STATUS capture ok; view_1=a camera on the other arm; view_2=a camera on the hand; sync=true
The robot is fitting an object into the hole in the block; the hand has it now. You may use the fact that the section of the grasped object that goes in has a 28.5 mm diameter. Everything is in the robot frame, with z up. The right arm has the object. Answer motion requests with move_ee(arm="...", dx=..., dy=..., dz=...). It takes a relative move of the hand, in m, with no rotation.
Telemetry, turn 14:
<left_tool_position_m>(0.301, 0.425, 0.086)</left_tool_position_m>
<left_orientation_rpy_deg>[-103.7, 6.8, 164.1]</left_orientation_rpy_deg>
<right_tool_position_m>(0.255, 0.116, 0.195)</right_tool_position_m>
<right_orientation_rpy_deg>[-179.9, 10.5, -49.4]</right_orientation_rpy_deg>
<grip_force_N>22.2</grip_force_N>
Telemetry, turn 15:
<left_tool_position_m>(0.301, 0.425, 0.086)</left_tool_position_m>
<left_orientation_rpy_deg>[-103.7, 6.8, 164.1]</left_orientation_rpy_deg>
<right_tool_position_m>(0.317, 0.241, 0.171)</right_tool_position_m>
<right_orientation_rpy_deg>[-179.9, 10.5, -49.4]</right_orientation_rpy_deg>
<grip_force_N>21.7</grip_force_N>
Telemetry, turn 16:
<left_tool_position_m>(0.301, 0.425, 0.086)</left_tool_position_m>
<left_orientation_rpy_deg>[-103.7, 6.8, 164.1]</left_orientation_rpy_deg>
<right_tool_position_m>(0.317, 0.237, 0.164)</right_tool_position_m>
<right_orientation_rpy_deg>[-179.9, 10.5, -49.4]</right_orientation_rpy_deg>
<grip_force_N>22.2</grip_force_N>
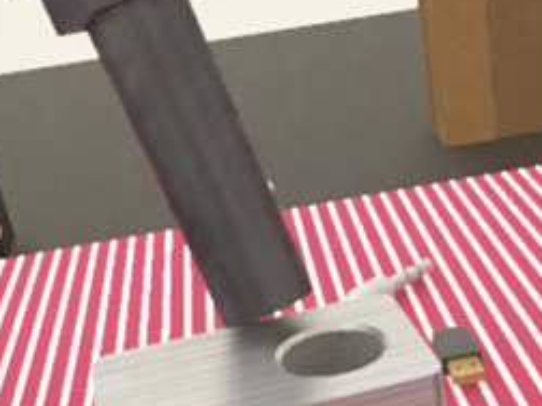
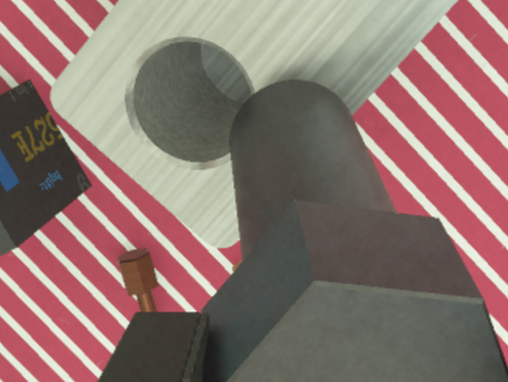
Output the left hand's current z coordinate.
0.086 m

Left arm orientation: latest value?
[-103.7, 6.8, 164.1]
